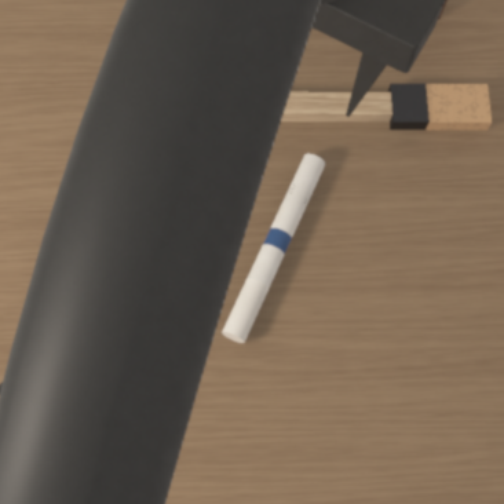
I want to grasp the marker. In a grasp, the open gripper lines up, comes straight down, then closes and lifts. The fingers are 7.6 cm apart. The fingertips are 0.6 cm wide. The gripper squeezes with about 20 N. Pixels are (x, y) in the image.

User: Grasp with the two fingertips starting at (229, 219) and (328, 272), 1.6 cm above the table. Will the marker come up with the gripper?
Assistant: No
